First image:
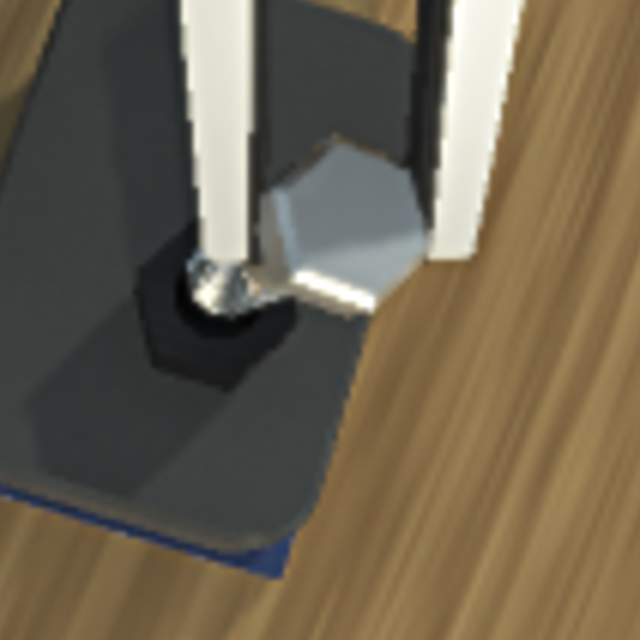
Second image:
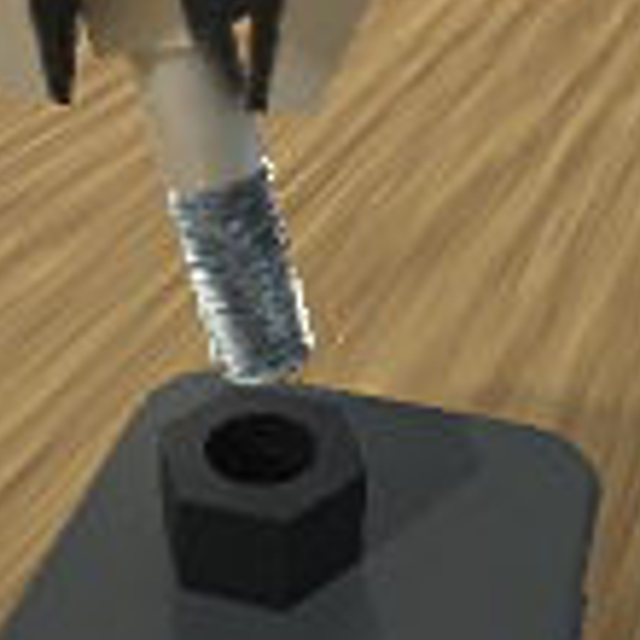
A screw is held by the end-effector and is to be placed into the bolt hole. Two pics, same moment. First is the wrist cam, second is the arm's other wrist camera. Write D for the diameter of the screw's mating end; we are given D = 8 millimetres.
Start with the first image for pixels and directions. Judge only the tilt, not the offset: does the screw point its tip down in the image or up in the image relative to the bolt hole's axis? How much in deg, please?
4 degrees up

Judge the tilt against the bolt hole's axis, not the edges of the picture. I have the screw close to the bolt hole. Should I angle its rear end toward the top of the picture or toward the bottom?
Top
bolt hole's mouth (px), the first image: [218, 295]
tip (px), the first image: [223, 277]
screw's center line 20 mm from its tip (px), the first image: [292, 247]
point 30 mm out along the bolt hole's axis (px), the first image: [248, 224]
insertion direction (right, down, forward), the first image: [-0.07, 0.21, 0.98]
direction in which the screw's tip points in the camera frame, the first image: [-0.29, 0.12, 0.95]
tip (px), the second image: [264, 358]
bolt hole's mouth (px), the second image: [261, 448]
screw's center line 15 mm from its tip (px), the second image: [220, 189]
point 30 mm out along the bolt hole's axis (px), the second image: [259, 121]
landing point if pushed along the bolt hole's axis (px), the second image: [264, 447]
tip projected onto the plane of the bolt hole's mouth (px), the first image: [215, 296]
